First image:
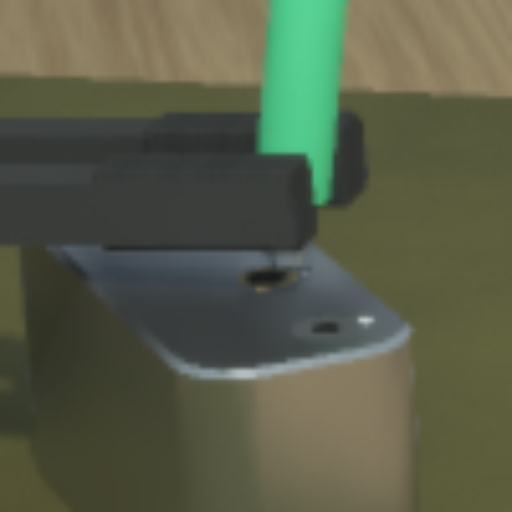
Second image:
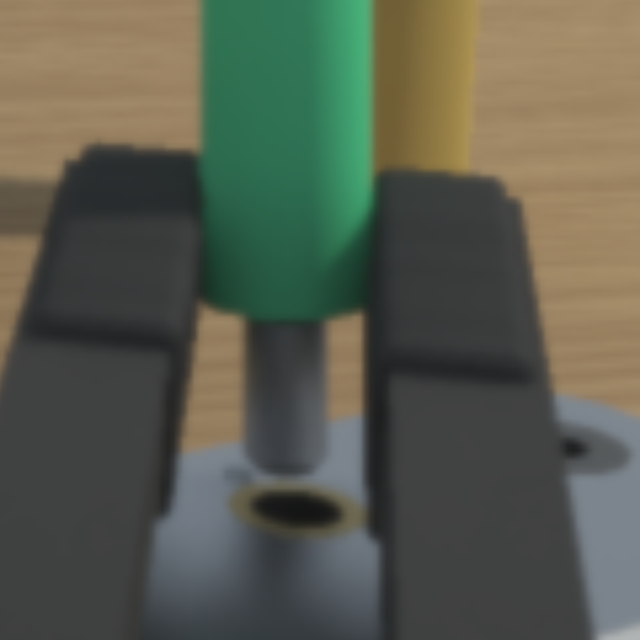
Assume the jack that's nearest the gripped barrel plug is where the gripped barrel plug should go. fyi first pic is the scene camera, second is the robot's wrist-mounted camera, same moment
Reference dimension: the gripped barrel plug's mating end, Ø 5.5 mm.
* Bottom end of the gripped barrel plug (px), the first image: (285, 266)
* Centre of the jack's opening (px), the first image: (267, 277)
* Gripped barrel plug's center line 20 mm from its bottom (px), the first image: (297, 134)
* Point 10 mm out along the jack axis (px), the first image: (263, 212)
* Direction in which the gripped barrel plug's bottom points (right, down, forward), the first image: [-0.08, 0.92, 0.39]
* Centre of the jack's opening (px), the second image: (296, 509)
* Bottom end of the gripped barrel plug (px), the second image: (285, 468)
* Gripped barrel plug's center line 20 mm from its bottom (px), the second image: (285, 167)
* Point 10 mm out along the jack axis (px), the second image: (306, 362)
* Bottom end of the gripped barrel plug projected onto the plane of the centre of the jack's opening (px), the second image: (283, 492)
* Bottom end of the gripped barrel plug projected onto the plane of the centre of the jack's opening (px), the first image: (286, 276)
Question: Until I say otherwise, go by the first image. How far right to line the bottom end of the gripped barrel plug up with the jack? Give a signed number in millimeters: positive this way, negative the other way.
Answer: -2.7
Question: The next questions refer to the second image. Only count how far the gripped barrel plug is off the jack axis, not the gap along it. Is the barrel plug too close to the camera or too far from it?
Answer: Too far
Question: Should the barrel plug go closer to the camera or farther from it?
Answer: Closer
